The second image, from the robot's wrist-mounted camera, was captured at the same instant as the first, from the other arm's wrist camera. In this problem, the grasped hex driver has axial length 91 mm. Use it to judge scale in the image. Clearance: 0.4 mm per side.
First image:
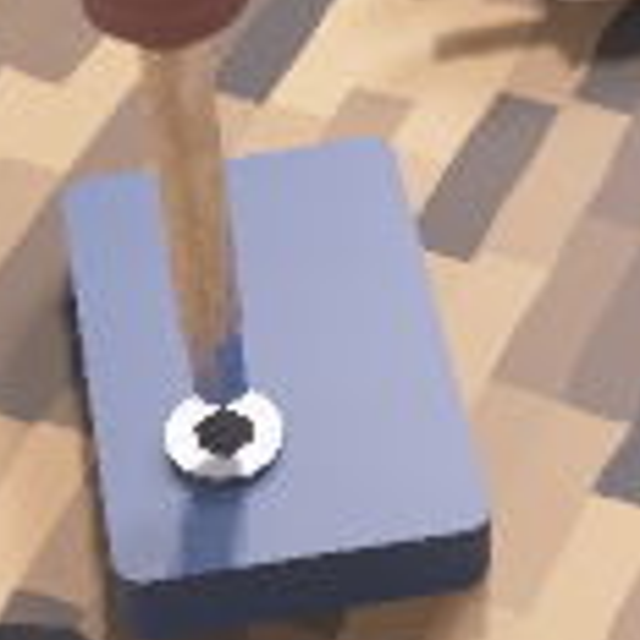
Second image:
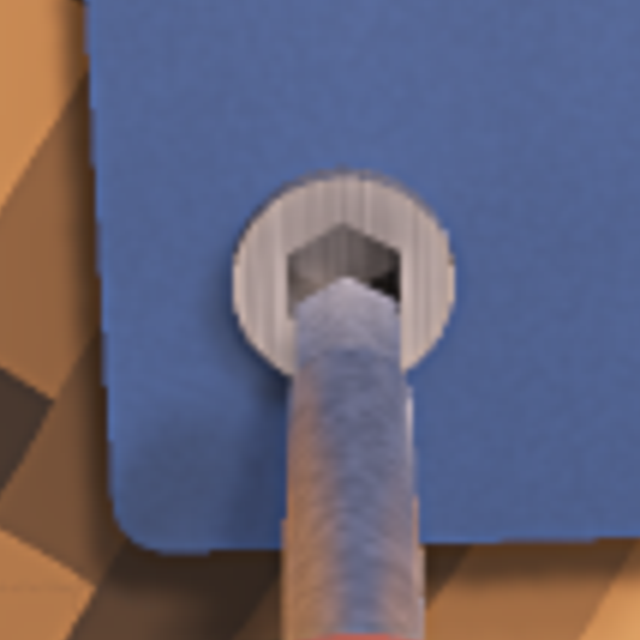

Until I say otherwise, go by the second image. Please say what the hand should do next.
It's lined up and straight, so guide it straight in.
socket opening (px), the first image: [224, 432]
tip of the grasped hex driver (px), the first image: [220, 389]
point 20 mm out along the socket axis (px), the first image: [206, 296]
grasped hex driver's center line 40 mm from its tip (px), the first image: [178, 82]
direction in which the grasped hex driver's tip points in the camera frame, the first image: [0.06, 0.60, 0.80]
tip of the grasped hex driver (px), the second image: [348, 328]
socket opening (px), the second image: [343, 284]
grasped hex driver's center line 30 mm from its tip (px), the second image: [353, 578]
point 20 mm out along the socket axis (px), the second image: [348, 431]
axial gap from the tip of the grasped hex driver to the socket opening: 7 mm
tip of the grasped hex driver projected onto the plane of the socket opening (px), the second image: [346, 283]
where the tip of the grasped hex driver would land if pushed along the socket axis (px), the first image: [225, 431]
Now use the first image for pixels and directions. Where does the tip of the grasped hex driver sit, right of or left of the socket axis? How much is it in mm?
0 mm
